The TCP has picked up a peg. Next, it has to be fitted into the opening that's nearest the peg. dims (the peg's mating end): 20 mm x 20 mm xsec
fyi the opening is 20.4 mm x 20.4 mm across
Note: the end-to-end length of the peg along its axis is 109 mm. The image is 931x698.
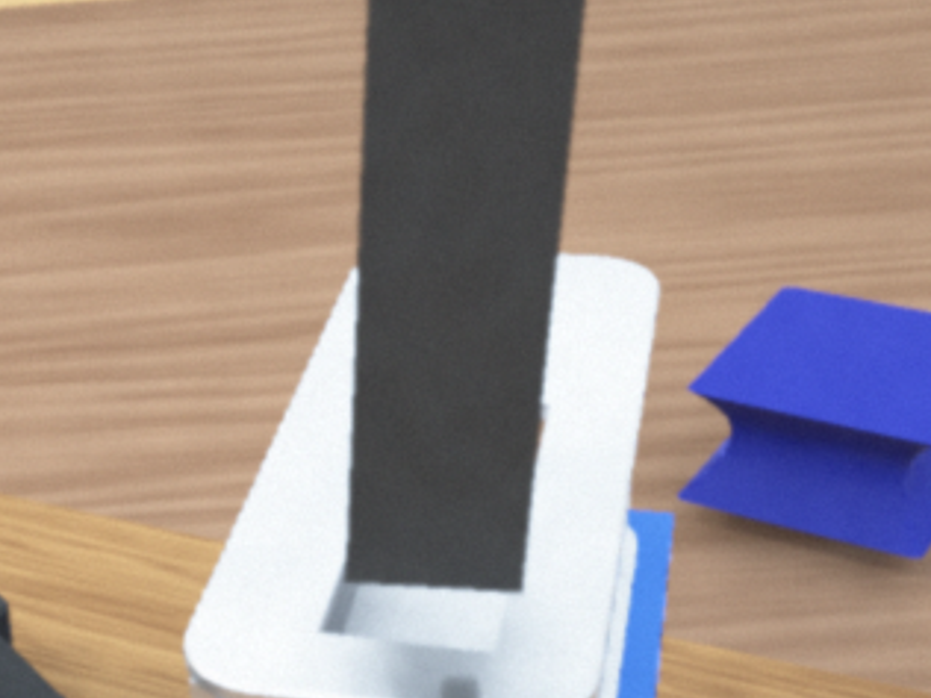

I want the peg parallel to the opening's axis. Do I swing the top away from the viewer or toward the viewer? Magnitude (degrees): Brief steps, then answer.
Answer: If it were straight, the peg would be seen about 58° from end-on
It's seen about 55° from end-on
Its top leans 58 - 55 = 3° toward the viewer, so its tip points away from the viewer
So: 3 degrees away

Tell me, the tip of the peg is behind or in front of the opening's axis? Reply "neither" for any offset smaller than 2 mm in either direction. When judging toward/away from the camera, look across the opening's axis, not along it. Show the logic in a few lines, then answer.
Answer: Tip at (434, 538), opening at (418, 594)
Gap along the axis ≈ 7.5 mm
Pushed straight in, it lands at (433, 591)
Its miss has a component of 3.2 px away from the viewer
Scale that way ≈ 4.59 px/mm
Offset = 3.2 / 4.59 = 0.7 mm
So: neither

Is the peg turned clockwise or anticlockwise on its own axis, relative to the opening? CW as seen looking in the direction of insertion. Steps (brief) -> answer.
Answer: Across its tip, its midline runs from (349, 533) to (522, 543)
Matched to the opening, that would run from (350, 527) to (521, 549)
So it's rolled about 7° anticlockwise
So: anticlockwise

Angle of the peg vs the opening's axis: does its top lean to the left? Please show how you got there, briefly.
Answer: Tip at (434, 538)
50 mm back along its center line: (463, 139)
If it were straight, that would be at (443, 129)
The difference has a component of 19.9 px to the right
At about 9.88 px/mm, that's 19.9 / 9.88 = 2.0 mm
Its top leans asin(2.0 / 50) = 2° that way, so its tip points to the left
So: no

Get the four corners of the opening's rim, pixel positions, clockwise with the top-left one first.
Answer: (349, 542), (515, 558), (494, 652), (316, 633)

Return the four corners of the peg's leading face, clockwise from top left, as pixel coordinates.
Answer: (353, 487), (521, 496), (523, 594), (343, 583)

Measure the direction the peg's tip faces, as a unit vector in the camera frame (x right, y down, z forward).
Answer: [0.06, 0.82, 0.58]

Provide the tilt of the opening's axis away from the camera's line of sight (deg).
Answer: 57

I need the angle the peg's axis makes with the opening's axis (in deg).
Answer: 4
